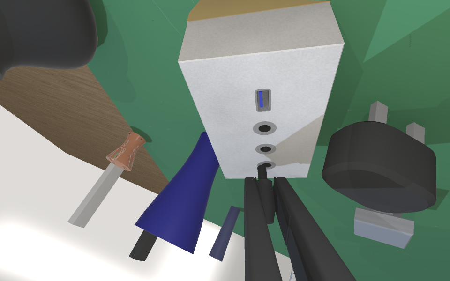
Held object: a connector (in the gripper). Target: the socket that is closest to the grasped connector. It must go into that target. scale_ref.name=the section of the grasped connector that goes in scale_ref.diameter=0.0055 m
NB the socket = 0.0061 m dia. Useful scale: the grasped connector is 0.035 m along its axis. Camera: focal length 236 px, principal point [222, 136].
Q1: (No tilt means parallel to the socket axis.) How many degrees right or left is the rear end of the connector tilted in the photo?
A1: 3° right.

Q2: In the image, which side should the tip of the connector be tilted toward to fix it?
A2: Right

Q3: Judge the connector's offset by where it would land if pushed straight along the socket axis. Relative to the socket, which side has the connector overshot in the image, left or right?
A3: Left

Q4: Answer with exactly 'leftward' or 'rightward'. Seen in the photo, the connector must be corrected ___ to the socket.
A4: rightward
